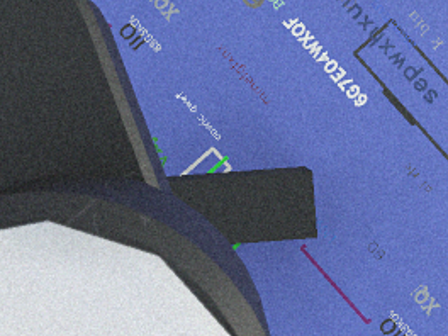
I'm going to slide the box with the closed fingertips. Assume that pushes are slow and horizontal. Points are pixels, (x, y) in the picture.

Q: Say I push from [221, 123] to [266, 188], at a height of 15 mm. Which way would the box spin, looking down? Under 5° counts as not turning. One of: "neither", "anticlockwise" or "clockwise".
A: clockwise

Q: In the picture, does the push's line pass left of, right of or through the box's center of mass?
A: Right of it

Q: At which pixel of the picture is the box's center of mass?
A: [232, 206]

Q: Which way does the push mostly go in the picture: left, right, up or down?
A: down
